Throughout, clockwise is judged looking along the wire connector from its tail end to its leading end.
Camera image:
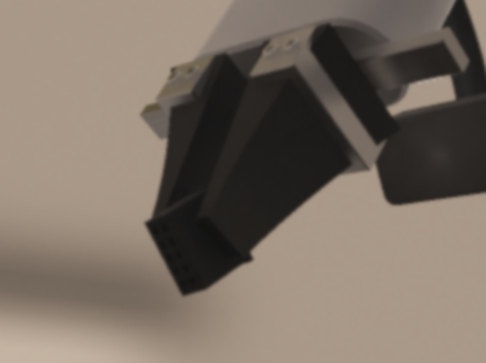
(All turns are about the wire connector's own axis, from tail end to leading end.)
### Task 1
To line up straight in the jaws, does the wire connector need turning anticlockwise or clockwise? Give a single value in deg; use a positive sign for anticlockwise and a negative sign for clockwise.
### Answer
8.3
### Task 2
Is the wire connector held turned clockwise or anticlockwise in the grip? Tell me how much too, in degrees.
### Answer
8.3 degrees clockwise
